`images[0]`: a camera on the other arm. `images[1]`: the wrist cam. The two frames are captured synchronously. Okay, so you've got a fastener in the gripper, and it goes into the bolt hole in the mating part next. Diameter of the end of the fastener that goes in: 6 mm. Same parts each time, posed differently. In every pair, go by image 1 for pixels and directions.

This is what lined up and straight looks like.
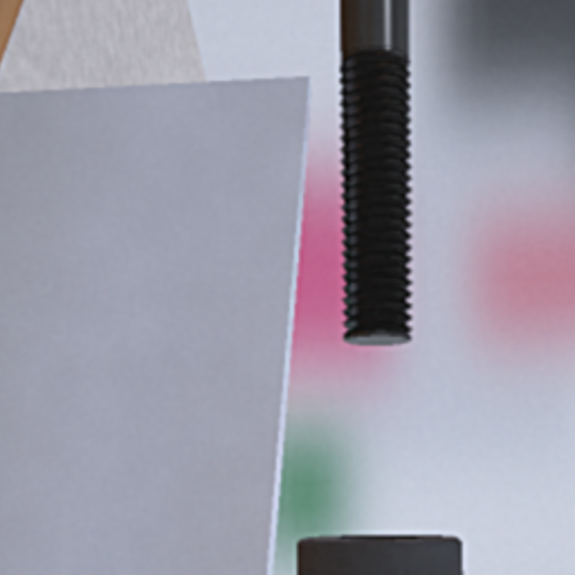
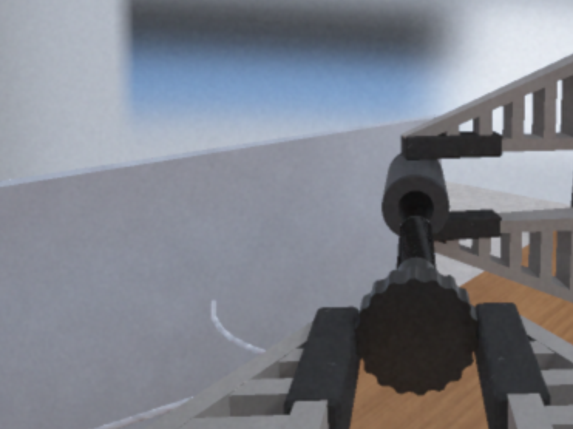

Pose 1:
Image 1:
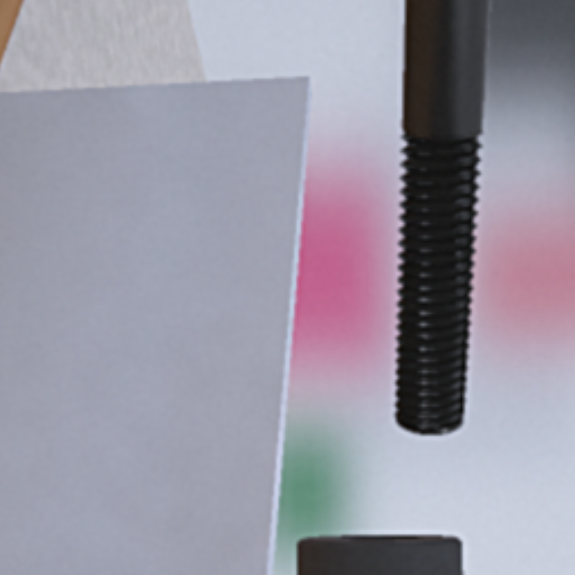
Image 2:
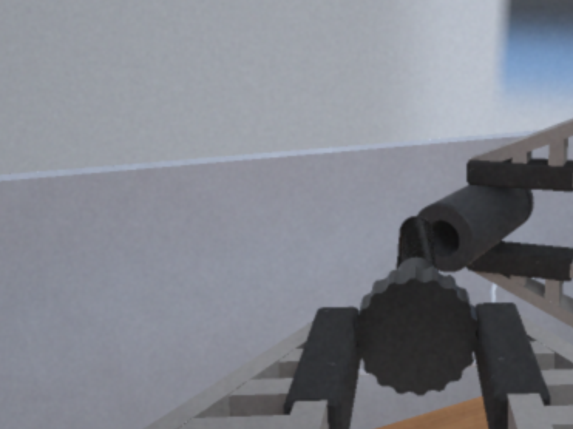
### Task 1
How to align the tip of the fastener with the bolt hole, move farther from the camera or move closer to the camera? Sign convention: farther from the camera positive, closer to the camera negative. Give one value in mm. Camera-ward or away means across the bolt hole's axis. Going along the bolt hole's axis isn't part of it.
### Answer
-0.4
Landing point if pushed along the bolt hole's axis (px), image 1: (430, 537)
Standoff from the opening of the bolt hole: 9.6 mm

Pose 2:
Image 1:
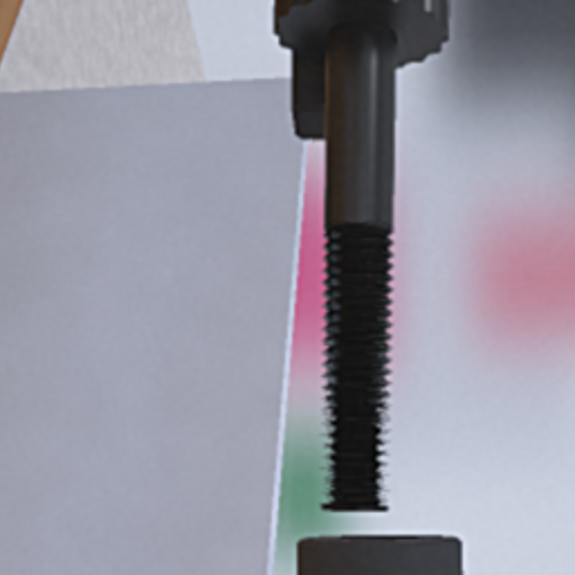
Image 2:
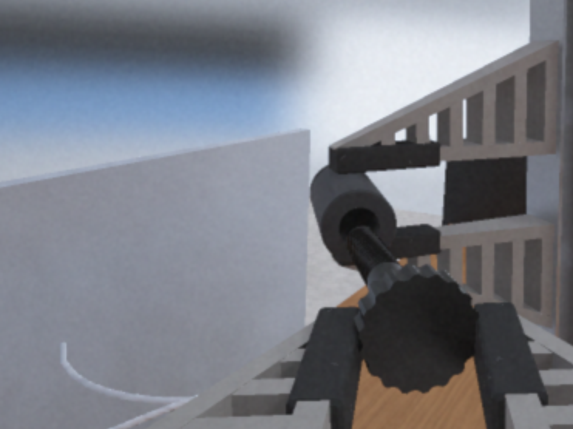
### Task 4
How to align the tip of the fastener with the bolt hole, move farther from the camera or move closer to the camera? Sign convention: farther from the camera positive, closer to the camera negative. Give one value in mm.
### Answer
0.1
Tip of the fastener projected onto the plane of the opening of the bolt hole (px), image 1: (355, 538)
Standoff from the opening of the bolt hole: 2.3 mm
